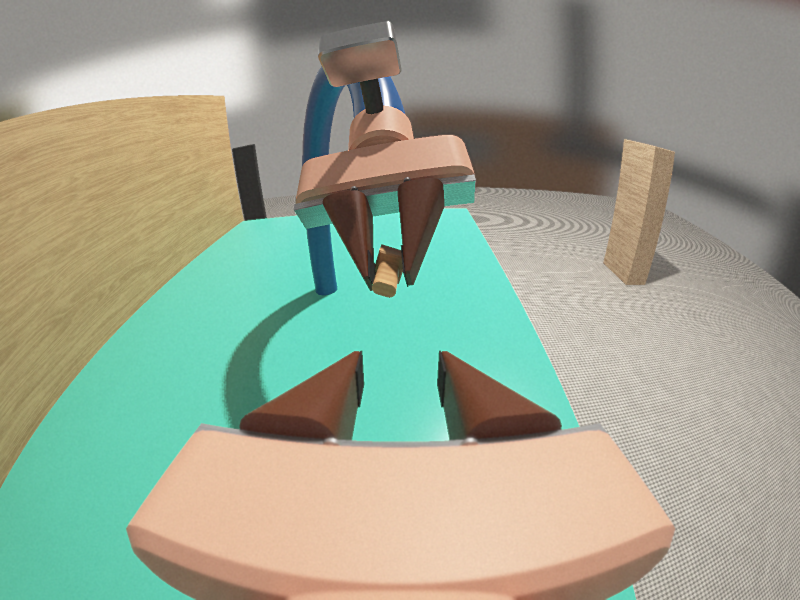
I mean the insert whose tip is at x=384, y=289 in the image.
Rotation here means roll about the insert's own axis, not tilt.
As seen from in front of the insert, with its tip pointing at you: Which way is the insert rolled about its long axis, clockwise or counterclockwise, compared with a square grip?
clockwise
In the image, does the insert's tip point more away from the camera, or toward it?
toward
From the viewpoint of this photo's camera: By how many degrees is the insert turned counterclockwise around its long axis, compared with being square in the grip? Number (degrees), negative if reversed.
-26
